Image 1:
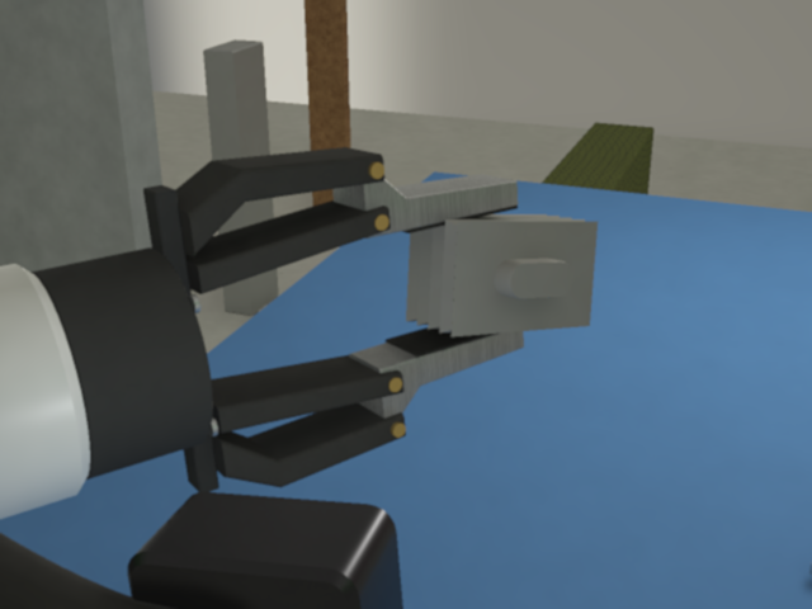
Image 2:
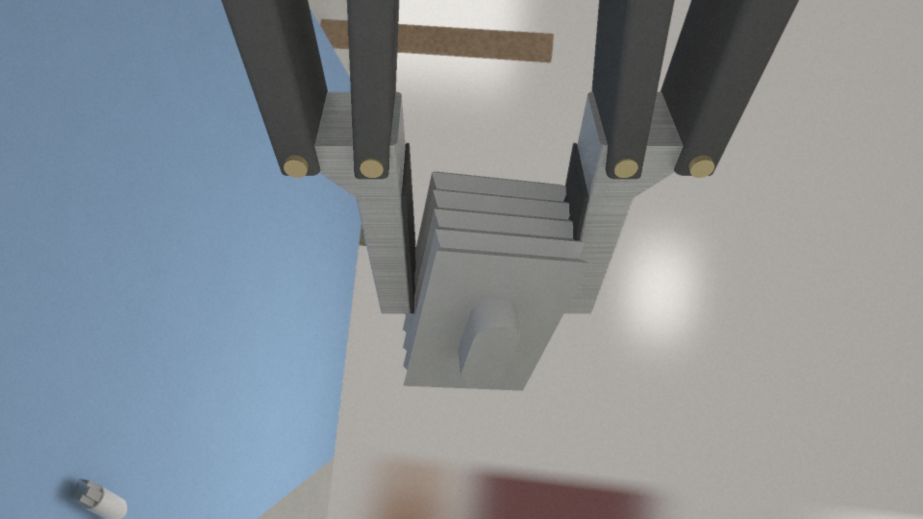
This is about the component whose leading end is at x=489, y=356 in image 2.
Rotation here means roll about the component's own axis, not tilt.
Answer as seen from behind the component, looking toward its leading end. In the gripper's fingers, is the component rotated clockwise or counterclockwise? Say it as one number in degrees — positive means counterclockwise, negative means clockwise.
11
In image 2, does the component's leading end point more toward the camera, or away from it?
toward
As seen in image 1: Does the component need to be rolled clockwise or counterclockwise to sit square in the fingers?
counterclockwise
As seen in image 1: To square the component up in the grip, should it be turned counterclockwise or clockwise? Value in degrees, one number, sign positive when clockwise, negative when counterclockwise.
-11
